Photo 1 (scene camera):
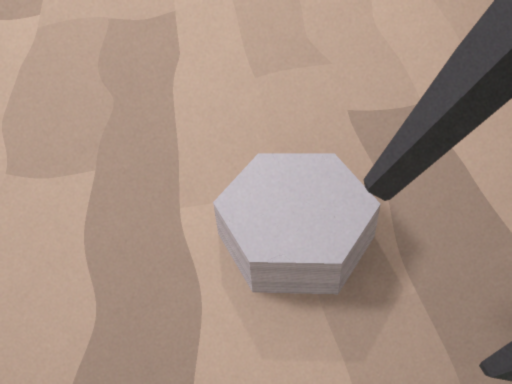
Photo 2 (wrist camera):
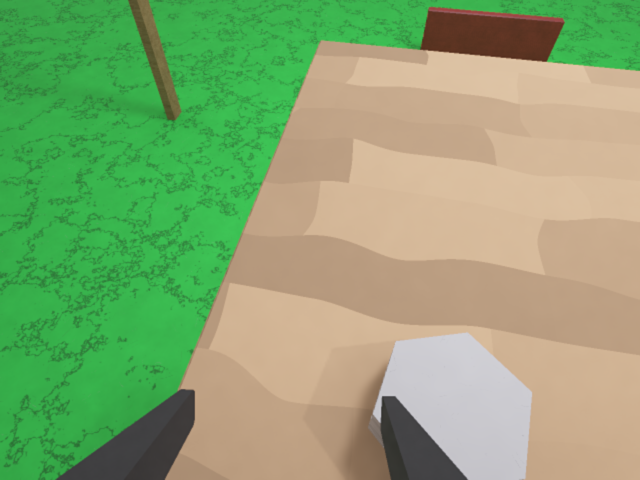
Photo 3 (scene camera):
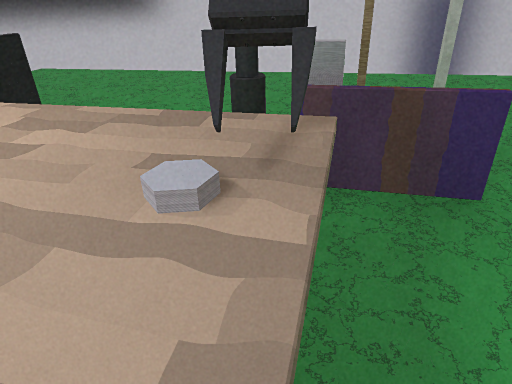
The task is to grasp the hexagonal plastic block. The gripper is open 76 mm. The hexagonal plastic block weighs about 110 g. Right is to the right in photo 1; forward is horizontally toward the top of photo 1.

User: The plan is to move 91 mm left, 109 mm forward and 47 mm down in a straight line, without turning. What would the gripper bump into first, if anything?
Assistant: The hexagonal plastic block
